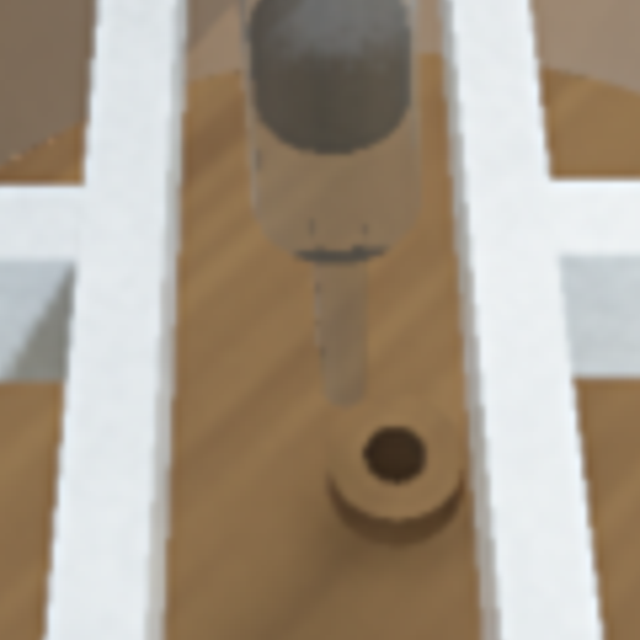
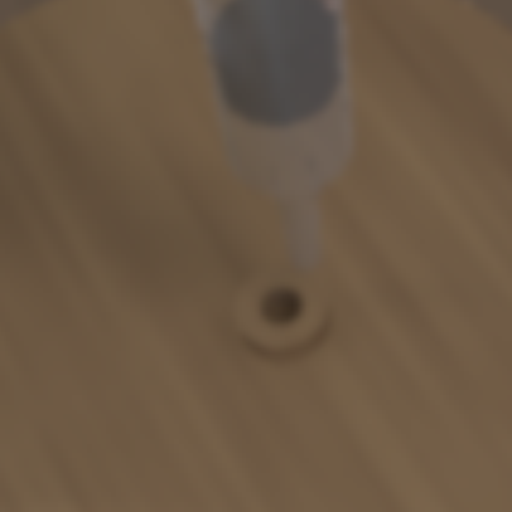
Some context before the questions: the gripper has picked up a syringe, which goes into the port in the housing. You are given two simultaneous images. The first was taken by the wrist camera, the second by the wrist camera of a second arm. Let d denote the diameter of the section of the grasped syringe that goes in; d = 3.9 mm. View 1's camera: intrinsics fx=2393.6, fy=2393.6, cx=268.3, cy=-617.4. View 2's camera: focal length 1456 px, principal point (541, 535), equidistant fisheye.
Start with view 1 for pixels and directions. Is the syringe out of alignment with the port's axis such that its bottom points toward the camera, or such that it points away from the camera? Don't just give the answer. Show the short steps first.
If it were straight, the syringe would be seen about 34° from end-on
It's seen about 37° from end-on
Its tail end leans 37 - 34 = 3° away from the camera, so its bottom points toward the camera
Answer: Toward
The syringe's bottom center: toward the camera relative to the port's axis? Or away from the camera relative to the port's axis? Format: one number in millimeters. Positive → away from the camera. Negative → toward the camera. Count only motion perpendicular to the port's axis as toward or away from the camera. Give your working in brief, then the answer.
View 1: bottom at (344, 387), port at (395, 454)
View 2: bottom at (305, 257), port at (281, 305)
Let g be the gap along the axis, d the offset away from view 1's camera, and s the offset to the right in view 1
s ≈ -3.4 mm
In view 1 it looks 4.2 mm out along the axis: 0.54 g + 0.84 d + 0.01 s = 4.2
In view 2 it looks 3.9 mm out along the axis: 0.5 g - 0.46 d - 0.73 s = 3.9
Solving: g = 4.7 mm, d = 2.0 mm
Answer: 2.0
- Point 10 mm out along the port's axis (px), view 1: (395, 365)
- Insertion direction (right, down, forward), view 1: [0.03, 0.84, 0.54]
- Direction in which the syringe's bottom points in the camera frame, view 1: [0.04, 0.86, 0.51]
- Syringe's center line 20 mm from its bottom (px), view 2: (288, 137)
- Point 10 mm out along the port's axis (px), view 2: (267, 254)
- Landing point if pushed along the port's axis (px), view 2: (311, 281)
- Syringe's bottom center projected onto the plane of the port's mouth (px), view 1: (345, 427)
